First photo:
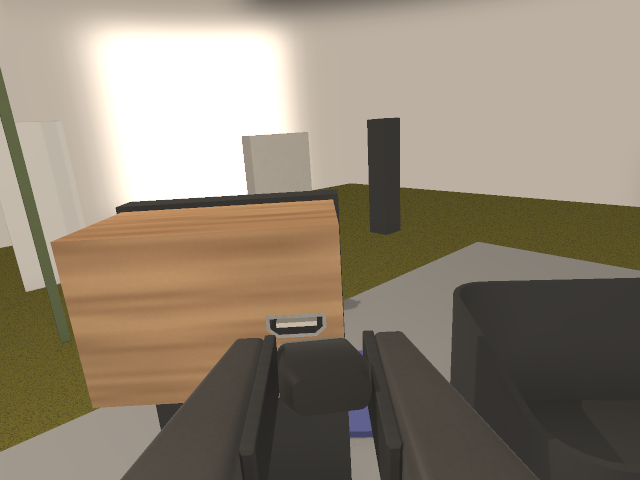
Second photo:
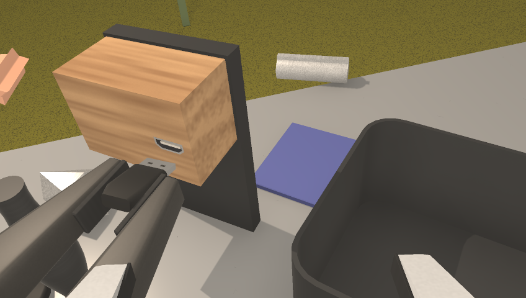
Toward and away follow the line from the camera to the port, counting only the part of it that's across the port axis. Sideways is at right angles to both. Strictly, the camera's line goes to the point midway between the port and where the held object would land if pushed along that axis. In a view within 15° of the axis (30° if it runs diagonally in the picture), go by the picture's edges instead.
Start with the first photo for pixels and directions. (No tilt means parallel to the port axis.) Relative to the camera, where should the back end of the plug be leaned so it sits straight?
Away from the camera
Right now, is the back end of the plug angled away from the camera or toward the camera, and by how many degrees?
Toward the camera, 19.1 degrees
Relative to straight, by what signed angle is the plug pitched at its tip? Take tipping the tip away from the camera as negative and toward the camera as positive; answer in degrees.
-19.1°
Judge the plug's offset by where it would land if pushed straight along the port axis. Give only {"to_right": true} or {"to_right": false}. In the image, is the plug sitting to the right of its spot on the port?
{"to_right": true}
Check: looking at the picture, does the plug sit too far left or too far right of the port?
Too far right
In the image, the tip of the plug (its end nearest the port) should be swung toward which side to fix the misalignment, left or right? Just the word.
right
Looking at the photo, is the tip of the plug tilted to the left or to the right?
To the left.
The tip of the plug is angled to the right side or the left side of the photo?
It is angled to the left side.
